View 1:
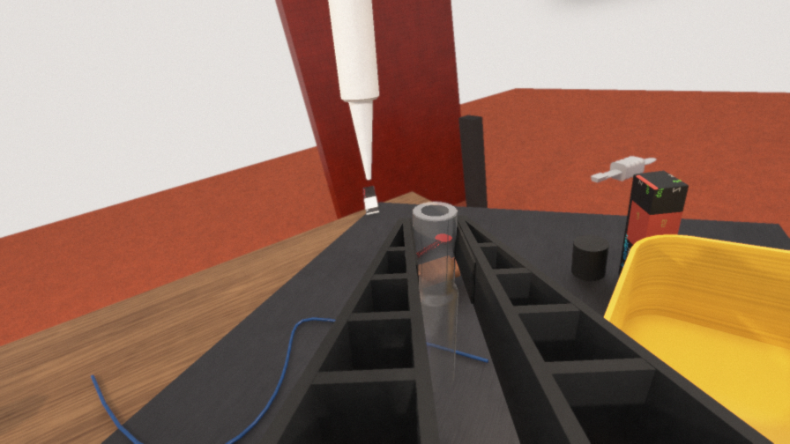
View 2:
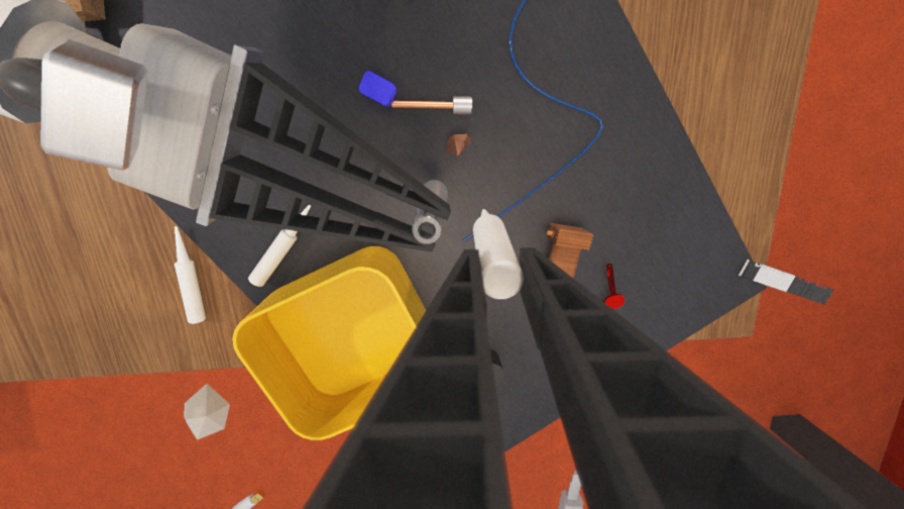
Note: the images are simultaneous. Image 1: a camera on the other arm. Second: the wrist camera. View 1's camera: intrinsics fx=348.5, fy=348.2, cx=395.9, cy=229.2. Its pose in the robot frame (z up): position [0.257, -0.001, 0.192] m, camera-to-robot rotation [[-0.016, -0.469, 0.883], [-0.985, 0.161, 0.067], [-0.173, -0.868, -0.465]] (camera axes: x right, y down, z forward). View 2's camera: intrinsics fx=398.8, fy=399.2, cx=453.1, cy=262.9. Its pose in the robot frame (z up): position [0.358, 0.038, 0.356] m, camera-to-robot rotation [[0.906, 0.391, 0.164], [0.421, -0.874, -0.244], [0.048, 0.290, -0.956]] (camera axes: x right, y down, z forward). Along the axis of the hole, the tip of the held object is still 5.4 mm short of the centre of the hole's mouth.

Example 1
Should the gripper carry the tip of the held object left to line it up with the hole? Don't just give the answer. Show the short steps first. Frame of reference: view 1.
Tip at [368, 178], hole at [434, 210]
Gap along the axis ≈ 5.4 mm
Pushed straight in, it lands at [369, 190]
Its miss has a component of 63.7 px left
Scale that way ≈ 2.52 px/mm
Offset = 63.7 / 2.52 = 25.3 mm
Final answer: no
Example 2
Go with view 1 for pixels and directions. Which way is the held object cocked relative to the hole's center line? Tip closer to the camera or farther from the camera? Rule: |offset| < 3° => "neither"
neither
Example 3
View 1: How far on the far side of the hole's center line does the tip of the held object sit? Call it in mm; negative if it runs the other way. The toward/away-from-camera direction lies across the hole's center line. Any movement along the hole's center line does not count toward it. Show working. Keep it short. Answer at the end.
View 1: tip at [368, 178], hole at [434, 210]
View 2: tip at [484, 210], hole at [426, 230]
Let g be the gap along the axis, d the offset away from view 1's camera, and s the offset to the right in view 1
s ≈ -25.3 mm
In view 1 it looks 13.2 mm out along the axis: 0.91 g + 0.42 d + 0.05 s = 13.2
In view 2 it looks 27.9 mm across the axis (right is positive): 0.97 d - 0.23 s = 27.9
Solving: g = 5.4 mm, d = 22.8 mm
Final answer: 22.8
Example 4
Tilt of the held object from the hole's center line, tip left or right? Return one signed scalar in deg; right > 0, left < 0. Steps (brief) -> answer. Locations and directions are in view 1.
Tip at [368, 178]
50 mm back along its center line: [354, 43]
If it were straight, that would be at [357, 43]
The difference has a component of 2.7 px left
At about 2.84 px/mm, that's 2.7 / 2.84 = 1.0 mm
Its rear end leans asin(1.0 / 50) = 1° that way, so its tip points right
Final answer: 1
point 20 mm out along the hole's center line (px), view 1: [435, 157]
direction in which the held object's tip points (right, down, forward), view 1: [0.06, 0.88, 0.47]
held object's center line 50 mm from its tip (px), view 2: [492, 242]
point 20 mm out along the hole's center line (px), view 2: [424, 243]
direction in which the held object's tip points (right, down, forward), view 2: [0.00, -0.38, 0.92]
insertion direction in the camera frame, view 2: [0.00, -0.40, 0.92]
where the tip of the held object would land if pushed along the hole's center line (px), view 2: [483, 208]
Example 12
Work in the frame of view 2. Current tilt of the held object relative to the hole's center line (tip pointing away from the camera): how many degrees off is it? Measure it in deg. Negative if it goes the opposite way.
1
